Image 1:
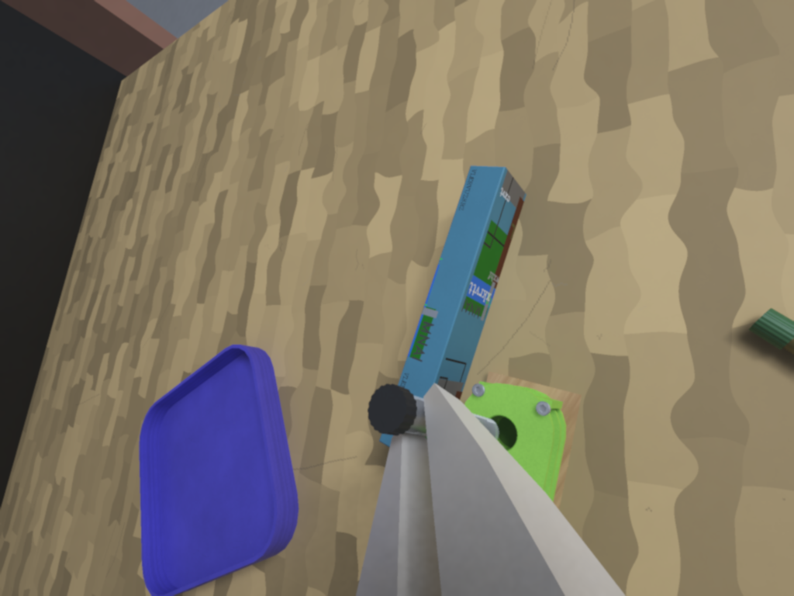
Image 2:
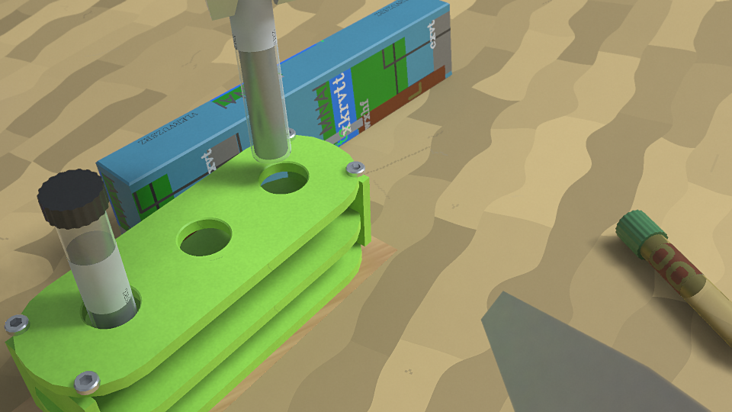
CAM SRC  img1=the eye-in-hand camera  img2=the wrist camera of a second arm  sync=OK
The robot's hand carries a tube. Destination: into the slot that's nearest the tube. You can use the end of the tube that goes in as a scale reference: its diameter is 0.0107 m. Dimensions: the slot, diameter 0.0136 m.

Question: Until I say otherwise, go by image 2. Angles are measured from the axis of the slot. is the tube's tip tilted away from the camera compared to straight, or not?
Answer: no
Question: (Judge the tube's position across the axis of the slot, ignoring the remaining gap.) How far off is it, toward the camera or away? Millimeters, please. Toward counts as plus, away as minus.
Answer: -2.1 mm
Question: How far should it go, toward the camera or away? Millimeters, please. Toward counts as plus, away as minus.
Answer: +2.1 mm
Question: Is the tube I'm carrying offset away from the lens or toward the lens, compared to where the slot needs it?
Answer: It's offset away from the lens.
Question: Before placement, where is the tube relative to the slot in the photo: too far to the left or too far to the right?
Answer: It's too far to the left.
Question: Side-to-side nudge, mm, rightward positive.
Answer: 2.3 mm
